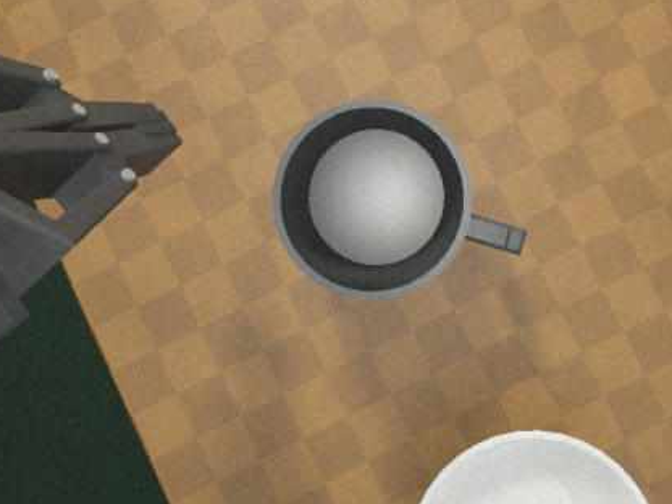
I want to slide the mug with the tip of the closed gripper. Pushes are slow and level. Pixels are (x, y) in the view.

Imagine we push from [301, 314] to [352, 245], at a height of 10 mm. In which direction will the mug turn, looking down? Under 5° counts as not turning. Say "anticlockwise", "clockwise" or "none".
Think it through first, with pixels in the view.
In the view, it goes mostly up.
The center of mass is at [386, 200].
The push's line passes through the center of mass.
Pushing up, through the center of mass, slides it with almost no turn.
Answer: none
